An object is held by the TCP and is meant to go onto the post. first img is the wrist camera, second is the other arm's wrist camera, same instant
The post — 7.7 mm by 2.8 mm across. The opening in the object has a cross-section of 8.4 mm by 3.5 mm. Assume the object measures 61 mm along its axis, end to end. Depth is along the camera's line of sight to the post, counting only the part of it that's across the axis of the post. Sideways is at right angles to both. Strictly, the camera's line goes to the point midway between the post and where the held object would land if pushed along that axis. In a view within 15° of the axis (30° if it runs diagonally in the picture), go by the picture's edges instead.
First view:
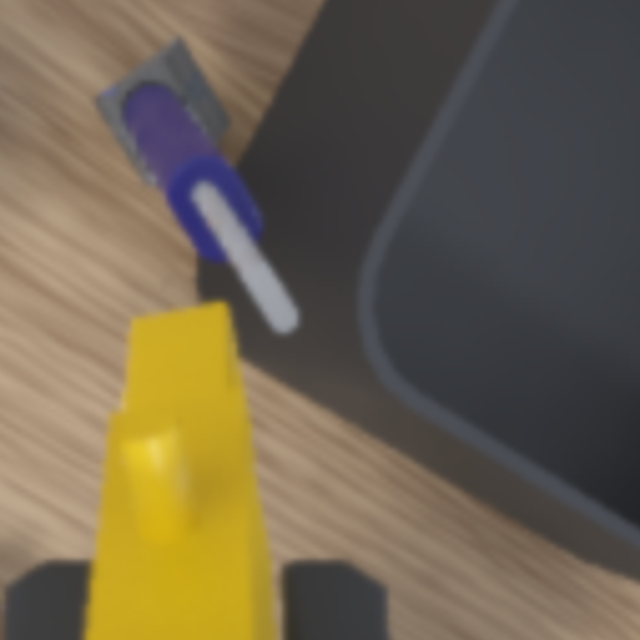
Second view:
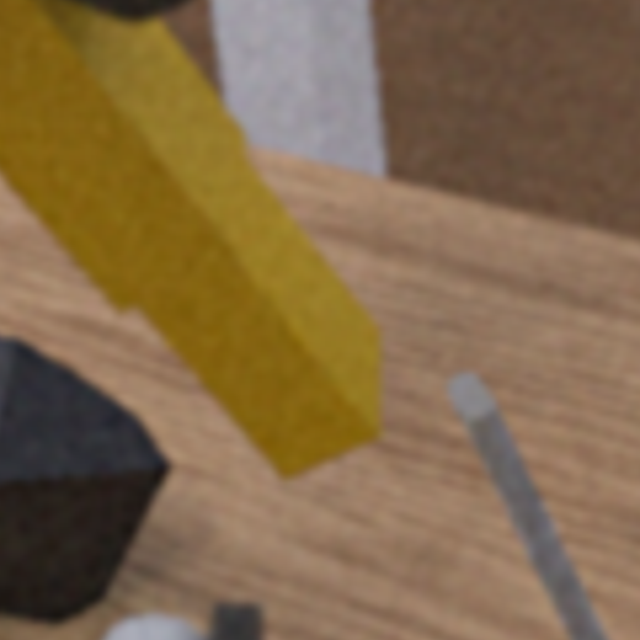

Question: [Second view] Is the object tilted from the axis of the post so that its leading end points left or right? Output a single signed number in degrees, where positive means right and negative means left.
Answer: 10
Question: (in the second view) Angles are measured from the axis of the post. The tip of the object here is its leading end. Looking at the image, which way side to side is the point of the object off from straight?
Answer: Right
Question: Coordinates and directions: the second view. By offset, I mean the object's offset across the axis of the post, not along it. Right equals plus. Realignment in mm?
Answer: 10.6 mm
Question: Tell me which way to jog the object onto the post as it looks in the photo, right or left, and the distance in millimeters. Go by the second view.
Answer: Right, 10.6 millimeters
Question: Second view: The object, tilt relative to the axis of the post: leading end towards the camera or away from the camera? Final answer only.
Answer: away
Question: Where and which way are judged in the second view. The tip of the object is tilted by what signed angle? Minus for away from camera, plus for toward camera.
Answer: -3°
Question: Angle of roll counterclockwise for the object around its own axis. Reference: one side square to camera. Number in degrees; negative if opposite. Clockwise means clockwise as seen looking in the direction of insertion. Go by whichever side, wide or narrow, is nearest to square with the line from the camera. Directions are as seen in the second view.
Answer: -25
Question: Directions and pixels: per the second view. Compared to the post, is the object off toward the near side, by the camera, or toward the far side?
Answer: Toward the near side, 1.1 mm.
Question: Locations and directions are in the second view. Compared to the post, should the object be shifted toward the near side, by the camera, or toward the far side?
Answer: Toward the far side, 1.1 mm.
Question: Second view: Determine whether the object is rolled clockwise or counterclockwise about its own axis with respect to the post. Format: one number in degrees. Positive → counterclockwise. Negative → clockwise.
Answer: -20
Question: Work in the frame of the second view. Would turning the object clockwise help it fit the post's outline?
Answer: No.
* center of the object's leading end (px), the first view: (192,376)
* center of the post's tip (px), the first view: (272,298)
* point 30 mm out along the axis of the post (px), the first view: (334,393)
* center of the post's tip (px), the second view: (470,395)
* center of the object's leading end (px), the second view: (333,405)
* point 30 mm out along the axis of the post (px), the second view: (330,107)
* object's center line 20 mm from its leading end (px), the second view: (199,240)
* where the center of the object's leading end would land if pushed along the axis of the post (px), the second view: (361,458)
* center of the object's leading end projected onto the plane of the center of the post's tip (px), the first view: (184,358)
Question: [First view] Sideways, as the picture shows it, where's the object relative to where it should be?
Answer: Too far left
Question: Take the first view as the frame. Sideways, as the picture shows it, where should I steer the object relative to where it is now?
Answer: Further right
